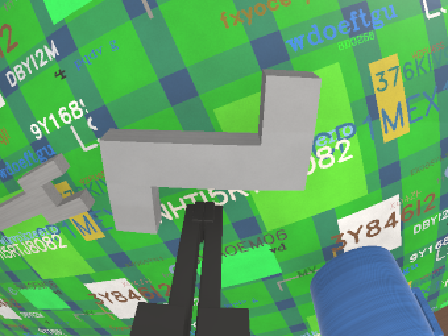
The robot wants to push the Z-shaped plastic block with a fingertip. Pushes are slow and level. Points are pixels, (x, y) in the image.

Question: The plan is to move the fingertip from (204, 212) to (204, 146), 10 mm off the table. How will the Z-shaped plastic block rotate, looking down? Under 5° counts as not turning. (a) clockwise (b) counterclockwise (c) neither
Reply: c
